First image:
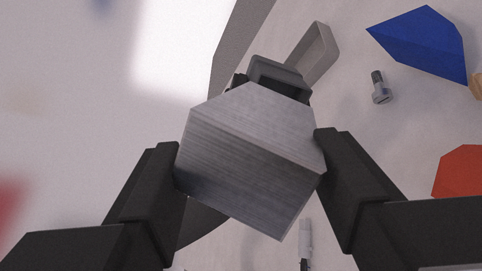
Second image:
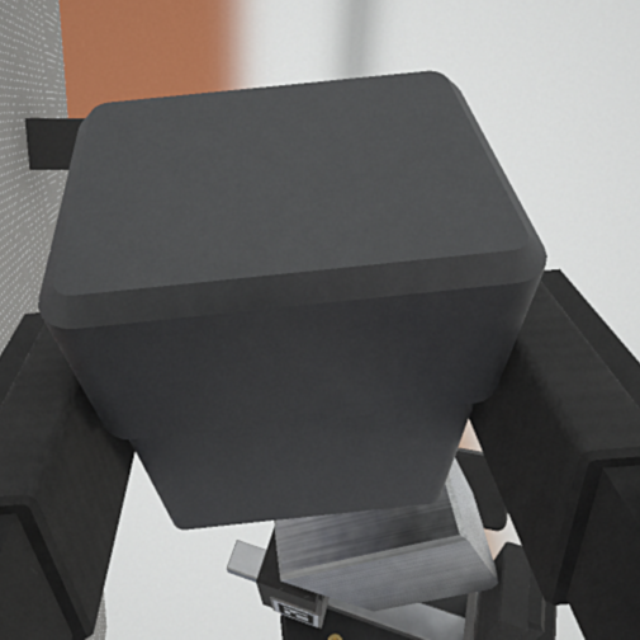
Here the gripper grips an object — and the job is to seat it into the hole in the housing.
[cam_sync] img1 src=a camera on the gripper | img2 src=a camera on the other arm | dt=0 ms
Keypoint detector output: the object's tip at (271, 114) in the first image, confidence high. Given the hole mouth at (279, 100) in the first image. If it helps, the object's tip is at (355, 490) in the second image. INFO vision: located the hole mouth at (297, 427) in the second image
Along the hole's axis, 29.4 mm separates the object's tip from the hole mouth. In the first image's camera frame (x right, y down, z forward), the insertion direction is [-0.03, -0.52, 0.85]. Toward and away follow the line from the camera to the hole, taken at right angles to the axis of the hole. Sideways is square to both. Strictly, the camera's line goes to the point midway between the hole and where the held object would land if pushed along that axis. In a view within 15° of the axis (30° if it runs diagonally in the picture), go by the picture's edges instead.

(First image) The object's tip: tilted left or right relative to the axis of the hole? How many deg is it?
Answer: right, 10°
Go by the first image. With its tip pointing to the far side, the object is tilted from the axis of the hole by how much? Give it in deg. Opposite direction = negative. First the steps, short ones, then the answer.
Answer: Tip at (271, 114)
50 mm back along its center line: (254, 147)
If it were straight, that would be at (291, 173)
The difference has a component of 32.4 px to the near side
At about 2.18 px/mm, that's 32.4 / 2.18 = 14.9 mm
Its rear end leans asin(14.9 / 50) = 17° that way, so its tip points to the far side
Answer: 17
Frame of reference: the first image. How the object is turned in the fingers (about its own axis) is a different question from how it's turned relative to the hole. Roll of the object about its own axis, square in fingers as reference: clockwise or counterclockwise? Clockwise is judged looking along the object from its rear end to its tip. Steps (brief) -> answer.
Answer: Across its tip, its midline runs from (244, 102) to (299, 127)
Square in the fingers, that would run from (242, 115) to (303, 113)
So it's rolled about 26° clockwise
Answer: clockwise
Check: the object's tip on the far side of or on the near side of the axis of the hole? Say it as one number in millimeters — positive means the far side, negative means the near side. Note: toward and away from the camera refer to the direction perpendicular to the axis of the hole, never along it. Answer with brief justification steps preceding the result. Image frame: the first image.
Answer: The first image: tip at (271, 114), hole at (279, 100)
The second image: tip at (355, 490), hole at (297, 427)
Let g be the gap along the axis, d the offset away from the first image's camera, and s the offset to the right in the first image
s ≈ -7.2 mm
In the first image it looks 5.2 mm out along the axis: 0.42 g + 0.9 d + 0.05 s = 5.2
In the second image it looks 10.4 mm across the axis (right is positive): -0.65 d - 0.76 s = 10.4
Solving: g = 29.5 mm, d = -7.6 mm
Answer: -7.6
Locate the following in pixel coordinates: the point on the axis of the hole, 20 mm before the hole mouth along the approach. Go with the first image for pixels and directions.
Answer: (284, 113)
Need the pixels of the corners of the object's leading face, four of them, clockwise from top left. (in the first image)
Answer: (251, 83), (309, 108), (290, 144), (237, 120)
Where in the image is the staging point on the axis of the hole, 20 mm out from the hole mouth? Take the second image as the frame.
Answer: (301, 479)
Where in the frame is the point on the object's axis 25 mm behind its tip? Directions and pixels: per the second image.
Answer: (385, 516)
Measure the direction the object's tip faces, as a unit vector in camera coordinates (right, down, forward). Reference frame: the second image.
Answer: [-0.37, -0.51, -0.77]
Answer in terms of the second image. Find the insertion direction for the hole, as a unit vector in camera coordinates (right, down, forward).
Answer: [-0.06, -0.67, -0.74]
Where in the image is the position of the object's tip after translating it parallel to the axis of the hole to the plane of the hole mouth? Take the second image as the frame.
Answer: (362, 417)
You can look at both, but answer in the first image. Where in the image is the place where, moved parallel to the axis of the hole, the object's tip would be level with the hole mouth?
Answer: (265, 95)
